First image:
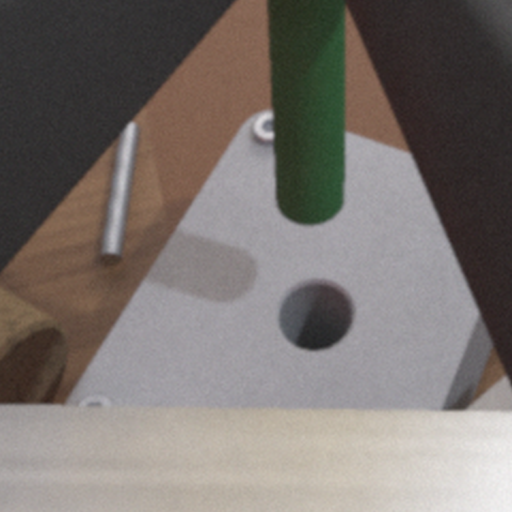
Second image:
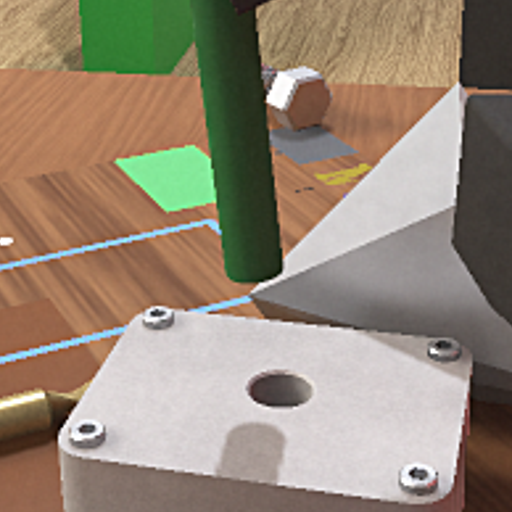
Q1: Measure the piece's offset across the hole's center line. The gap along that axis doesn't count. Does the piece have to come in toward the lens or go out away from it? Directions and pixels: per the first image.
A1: in
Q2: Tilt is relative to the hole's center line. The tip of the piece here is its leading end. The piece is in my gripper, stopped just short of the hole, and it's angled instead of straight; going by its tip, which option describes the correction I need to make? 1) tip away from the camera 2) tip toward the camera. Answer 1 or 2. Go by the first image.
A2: 1
